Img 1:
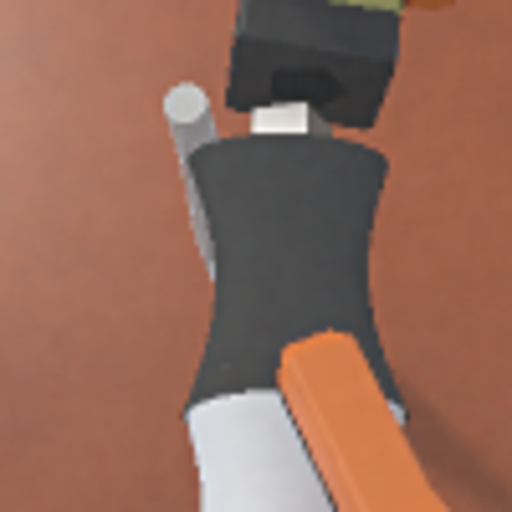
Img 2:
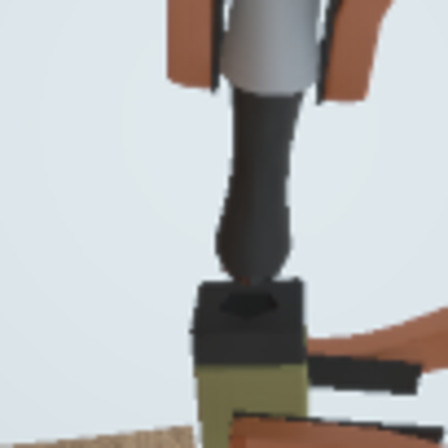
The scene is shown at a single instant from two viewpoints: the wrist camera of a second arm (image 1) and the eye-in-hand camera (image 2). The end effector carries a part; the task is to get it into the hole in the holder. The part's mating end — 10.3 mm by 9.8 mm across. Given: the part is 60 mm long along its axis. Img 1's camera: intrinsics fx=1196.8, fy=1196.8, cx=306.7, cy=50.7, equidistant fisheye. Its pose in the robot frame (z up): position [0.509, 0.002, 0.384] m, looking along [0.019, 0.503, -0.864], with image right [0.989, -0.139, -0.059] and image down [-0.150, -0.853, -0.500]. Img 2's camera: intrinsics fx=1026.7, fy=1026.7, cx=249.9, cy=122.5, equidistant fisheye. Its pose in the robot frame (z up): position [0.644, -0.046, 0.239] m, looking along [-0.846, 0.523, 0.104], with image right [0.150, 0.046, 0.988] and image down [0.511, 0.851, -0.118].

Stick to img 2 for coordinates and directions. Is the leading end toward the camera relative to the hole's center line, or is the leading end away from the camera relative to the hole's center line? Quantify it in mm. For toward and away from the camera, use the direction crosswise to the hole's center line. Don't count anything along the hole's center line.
Away, 1.8 mm
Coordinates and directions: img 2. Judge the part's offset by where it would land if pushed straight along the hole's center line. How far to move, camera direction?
1.8 mm toward the camera.
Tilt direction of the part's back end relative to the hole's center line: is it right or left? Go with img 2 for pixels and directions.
Right
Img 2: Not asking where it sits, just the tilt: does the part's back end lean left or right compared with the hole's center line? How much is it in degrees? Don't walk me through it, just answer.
Right, 8 degrees
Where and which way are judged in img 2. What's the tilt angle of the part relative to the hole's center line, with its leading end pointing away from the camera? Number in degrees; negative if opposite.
+7
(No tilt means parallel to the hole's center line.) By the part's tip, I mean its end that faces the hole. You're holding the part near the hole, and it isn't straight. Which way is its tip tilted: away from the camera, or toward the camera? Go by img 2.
away
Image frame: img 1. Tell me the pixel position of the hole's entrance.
(306, 87)
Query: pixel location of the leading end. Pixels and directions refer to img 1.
(287, 124)
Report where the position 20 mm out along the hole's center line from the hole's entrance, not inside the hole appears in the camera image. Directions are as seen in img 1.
(289, 235)
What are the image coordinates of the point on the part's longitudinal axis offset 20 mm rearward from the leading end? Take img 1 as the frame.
(291, 270)
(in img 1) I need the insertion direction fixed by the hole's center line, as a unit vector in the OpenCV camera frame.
[0.10, -0.85, 0.51]
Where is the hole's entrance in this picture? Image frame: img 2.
(249, 303)
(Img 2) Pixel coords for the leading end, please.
(250, 269)
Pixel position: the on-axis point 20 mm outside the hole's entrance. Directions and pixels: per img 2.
(242, 197)
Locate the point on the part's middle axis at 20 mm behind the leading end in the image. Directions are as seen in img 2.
(260, 167)
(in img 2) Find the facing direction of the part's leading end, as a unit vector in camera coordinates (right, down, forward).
[-0.08, 0.90, 0.42]
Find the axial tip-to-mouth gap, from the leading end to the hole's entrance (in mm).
5.8 mm
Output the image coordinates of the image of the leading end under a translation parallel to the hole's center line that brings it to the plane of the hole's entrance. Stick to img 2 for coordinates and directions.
(252, 298)
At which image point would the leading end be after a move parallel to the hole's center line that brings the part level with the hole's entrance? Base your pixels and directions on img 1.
(292, 83)
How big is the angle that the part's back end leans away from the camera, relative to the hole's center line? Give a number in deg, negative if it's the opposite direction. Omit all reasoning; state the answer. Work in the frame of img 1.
-8
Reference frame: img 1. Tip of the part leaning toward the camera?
No
